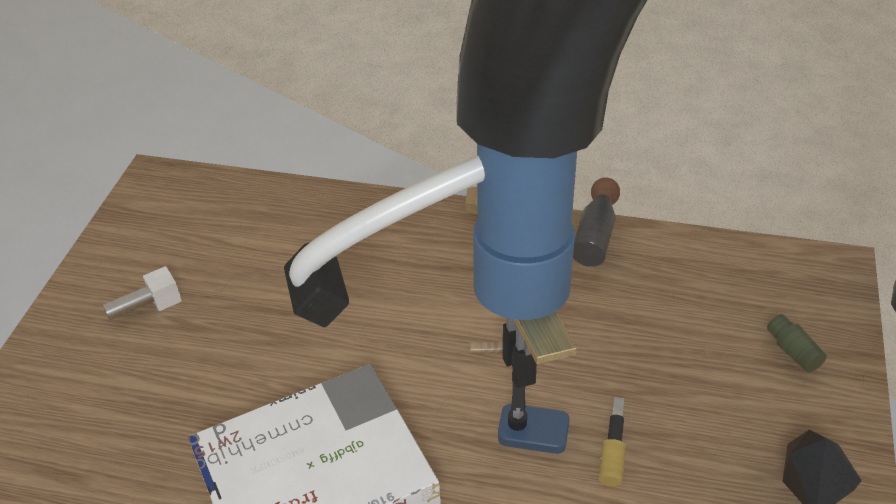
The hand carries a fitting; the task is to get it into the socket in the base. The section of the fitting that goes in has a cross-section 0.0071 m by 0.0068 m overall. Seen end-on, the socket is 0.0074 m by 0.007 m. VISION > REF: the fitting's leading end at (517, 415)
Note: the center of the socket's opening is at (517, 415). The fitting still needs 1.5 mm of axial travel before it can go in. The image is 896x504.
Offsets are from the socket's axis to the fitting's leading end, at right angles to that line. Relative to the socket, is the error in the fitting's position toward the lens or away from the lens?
Toward the lens
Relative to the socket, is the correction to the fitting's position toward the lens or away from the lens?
Away from the lens
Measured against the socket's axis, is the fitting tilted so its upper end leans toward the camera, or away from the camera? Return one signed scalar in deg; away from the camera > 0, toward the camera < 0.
4
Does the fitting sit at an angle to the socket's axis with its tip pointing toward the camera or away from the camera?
toward
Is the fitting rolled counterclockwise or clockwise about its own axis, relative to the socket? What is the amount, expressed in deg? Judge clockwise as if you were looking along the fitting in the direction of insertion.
Unclear from this view: probably between 12 degrees clockwise and 15 degrees counterclockwise. I'd look again from closer, or from another side.
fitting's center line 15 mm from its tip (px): (518, 400)
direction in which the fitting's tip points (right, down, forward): [0.02, 0.75, 0.66]
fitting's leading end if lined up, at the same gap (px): (517, 413)
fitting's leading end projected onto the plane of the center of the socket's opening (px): (517, 416)
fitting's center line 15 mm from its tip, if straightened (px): (518, 401)
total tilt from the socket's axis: 4 degrees
